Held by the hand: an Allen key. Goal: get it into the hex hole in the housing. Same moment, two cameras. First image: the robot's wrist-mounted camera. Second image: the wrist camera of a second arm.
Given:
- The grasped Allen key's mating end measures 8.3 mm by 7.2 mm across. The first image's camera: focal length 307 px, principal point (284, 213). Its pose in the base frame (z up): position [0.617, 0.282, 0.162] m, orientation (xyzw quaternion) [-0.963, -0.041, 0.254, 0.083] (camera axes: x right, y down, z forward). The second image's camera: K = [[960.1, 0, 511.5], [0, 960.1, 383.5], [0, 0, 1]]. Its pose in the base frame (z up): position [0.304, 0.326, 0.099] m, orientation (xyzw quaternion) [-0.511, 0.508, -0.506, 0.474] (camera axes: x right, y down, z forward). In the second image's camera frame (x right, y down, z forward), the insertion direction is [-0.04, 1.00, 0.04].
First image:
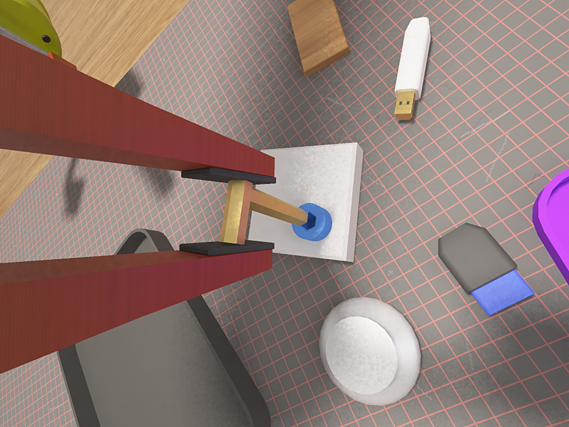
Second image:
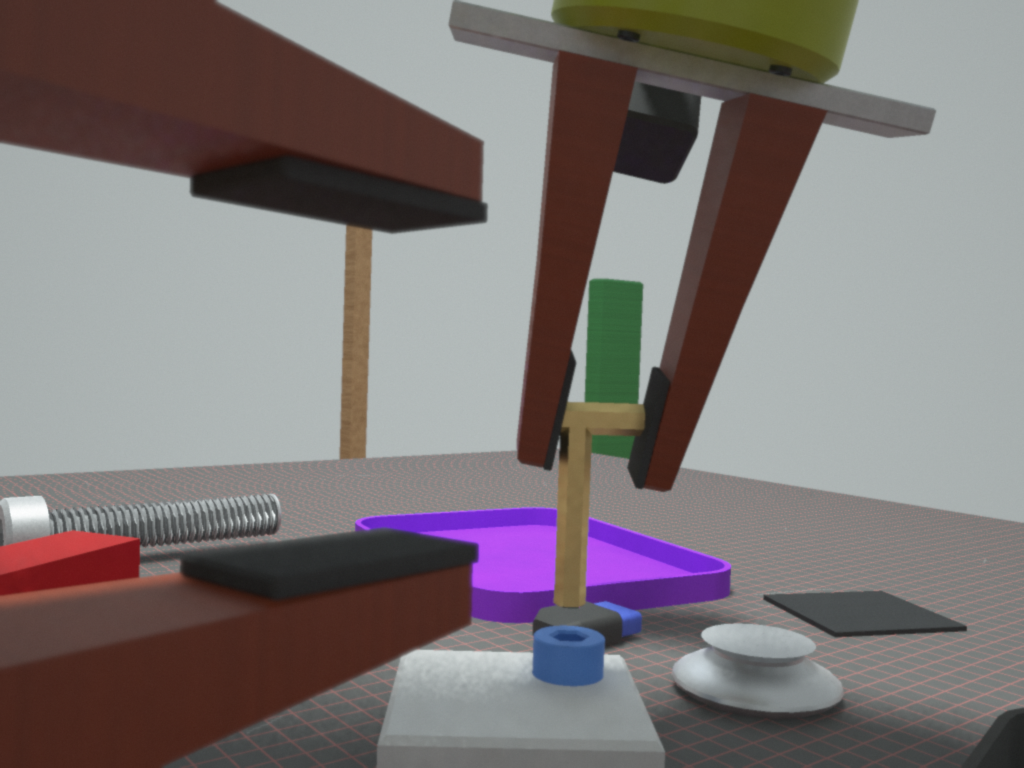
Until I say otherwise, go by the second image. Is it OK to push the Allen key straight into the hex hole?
Yes. It's lined up and straight, so slide it straight in.
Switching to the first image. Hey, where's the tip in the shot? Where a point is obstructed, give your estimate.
(301, 217)
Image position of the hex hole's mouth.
(307, 220)
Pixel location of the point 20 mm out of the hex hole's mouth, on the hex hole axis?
(288, 213)
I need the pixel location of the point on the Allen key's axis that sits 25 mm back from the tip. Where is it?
(274, 207)
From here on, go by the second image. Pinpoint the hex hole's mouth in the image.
(569, 635)
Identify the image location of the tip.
(569, 605)
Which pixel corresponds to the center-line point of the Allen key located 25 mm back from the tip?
(573, 509)
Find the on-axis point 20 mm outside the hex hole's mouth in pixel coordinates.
(572, 559)
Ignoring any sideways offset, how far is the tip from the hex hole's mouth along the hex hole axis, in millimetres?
8.0 mm
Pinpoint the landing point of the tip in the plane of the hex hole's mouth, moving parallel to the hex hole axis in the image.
(568, 635)
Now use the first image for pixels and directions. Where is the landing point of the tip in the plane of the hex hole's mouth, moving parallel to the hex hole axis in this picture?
(308, 220)
